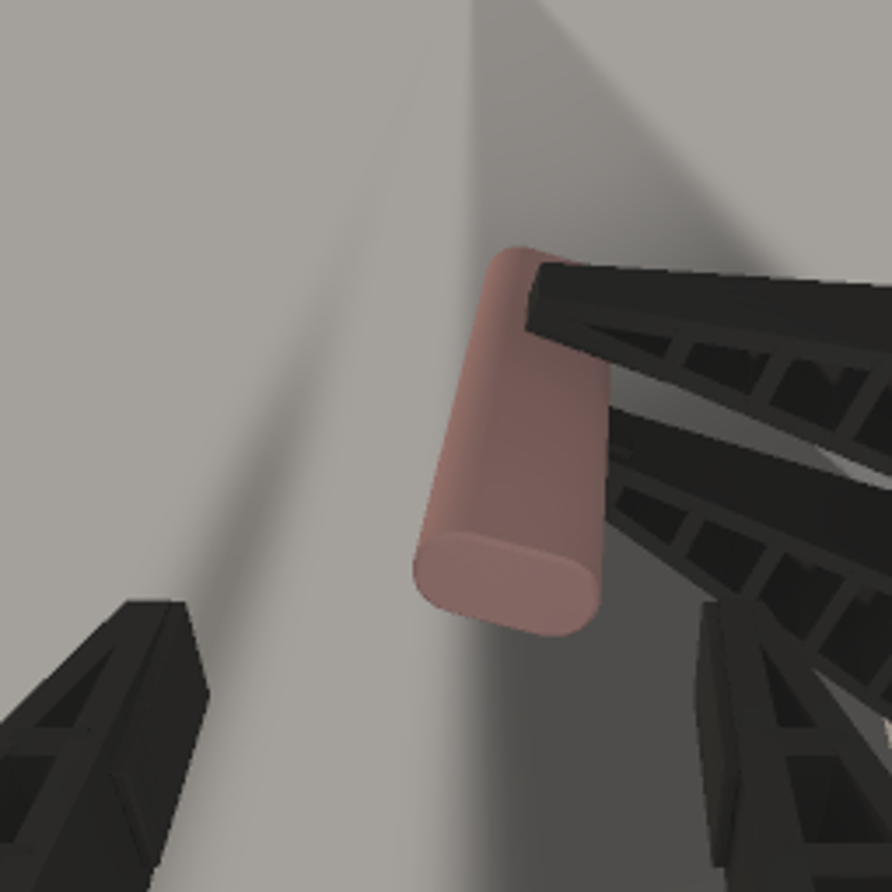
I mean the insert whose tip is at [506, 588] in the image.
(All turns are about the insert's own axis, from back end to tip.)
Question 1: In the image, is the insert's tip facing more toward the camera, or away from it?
toward
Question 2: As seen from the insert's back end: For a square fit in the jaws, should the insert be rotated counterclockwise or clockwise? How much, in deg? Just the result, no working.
counterclockwise, 5.5°
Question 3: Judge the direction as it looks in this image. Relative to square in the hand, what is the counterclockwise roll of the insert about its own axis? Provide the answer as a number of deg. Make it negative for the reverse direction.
5.5
